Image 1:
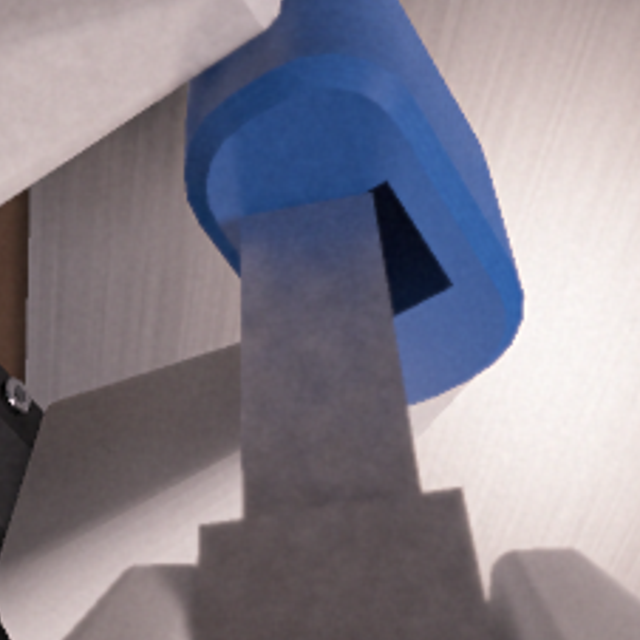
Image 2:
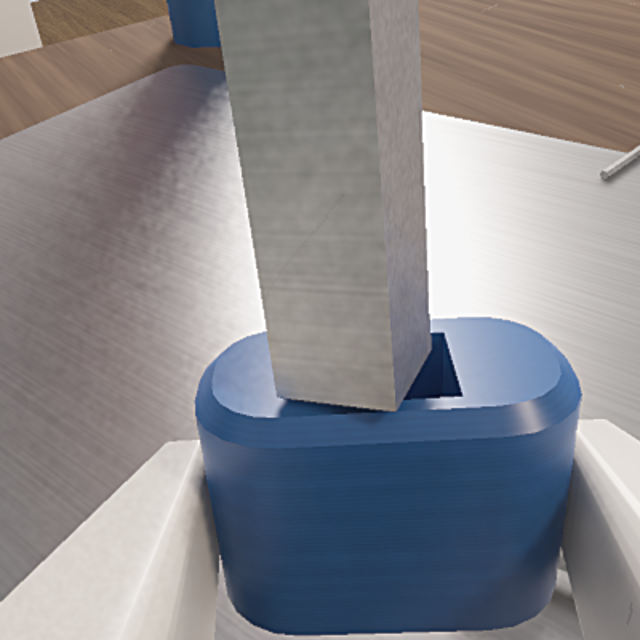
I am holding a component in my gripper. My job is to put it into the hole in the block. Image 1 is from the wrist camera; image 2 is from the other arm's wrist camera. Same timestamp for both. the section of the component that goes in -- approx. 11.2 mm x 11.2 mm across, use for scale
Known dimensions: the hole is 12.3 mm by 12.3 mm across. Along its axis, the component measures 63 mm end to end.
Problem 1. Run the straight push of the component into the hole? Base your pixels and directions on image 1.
No. Tilt the component's tail end 2.8° further from the camera, pivoting on its tip. Roll it 22.1° anticlockwise, as seen from its tail end. Move the component 3.7 mm to the right and 1.8 mm further from the camera. Then guide it straight in.
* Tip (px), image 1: [314, 261]
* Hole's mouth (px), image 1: [358, 268]
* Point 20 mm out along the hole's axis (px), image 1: [375, 406]
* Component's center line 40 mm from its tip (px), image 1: [341, 558]
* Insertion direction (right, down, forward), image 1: [0.04, -0.68, 0.73]
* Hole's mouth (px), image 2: [387, 365]
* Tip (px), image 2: [356, 375]
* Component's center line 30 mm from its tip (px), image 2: [322, 23]
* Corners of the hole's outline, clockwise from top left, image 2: [323, 339], [444, 331], [463, 396], [324, 404]
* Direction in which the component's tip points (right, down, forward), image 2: [0.13, 0.85, 0.51]
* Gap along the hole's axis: 0.7 mm
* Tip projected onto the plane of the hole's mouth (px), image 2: [356, 381]
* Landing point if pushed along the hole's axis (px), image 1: [314, 257]

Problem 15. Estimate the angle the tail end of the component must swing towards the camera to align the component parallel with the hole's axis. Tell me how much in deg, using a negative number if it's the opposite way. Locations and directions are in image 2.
+1.3

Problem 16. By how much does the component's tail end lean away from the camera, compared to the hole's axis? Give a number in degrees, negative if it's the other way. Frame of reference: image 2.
+1.3
